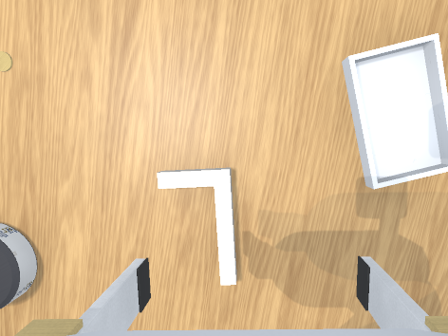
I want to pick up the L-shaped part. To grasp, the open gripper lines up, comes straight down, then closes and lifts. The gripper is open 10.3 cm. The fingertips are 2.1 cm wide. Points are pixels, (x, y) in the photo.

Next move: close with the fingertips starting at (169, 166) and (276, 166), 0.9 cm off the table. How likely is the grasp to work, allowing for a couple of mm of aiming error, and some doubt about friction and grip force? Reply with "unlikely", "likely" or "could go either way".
unlikely
